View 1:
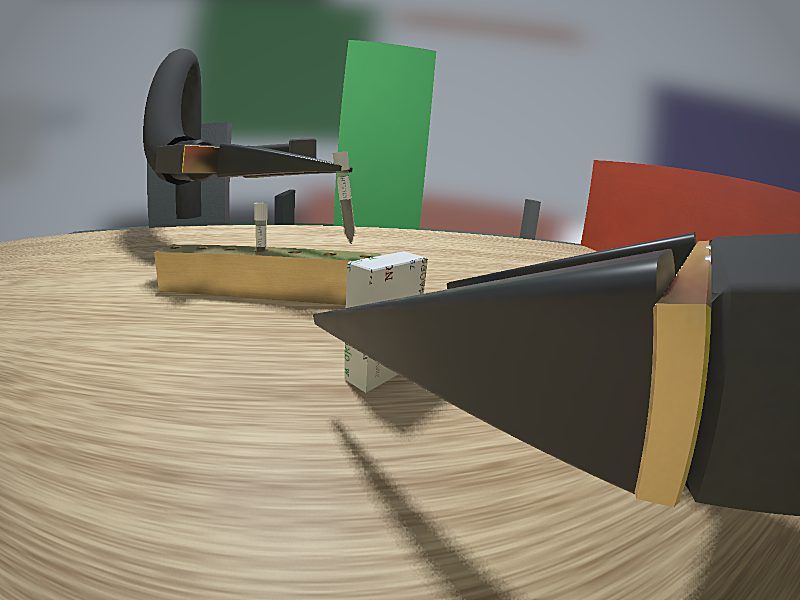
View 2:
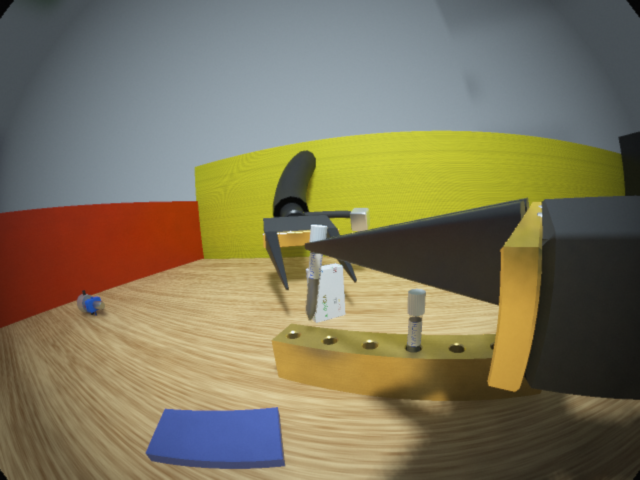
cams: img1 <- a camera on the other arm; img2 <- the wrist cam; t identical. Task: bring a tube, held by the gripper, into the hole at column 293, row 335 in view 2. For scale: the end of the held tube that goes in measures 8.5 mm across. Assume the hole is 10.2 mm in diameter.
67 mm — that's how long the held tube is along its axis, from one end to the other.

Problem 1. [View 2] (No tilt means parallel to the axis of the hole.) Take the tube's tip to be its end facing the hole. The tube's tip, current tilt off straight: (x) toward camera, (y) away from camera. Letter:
y

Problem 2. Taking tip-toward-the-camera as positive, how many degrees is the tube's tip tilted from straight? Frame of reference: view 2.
-3 degrees

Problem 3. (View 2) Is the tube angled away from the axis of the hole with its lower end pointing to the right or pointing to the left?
Left

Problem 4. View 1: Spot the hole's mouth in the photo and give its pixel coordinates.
(366, 256)

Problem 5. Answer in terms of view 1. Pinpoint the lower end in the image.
(351, 243)

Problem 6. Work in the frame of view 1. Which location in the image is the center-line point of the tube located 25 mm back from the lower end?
(346, 210)

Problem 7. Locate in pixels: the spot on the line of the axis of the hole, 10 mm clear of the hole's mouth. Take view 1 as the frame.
(366, 243)

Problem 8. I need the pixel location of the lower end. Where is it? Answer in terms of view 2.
(309, 320)

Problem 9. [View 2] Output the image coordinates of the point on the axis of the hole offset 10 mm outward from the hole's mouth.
(291, 323)

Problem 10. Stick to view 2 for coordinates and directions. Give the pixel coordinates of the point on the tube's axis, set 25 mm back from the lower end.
(313, 288)

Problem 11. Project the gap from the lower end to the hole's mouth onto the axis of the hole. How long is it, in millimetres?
10.3 mm

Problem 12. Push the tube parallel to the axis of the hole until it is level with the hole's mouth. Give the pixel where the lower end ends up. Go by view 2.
(311, 333)

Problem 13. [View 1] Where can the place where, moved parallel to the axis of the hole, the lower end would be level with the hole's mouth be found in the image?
(350, 256)

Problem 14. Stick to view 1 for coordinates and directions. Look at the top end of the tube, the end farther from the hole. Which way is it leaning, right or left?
Left
